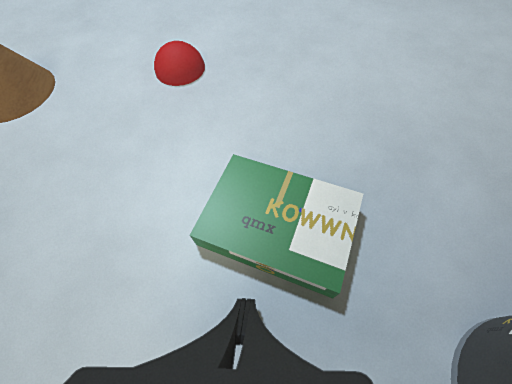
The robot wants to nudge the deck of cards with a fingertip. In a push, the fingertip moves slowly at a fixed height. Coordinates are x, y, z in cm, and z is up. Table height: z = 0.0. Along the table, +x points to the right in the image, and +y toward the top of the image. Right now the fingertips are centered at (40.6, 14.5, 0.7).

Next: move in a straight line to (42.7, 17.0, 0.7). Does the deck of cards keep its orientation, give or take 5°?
No.
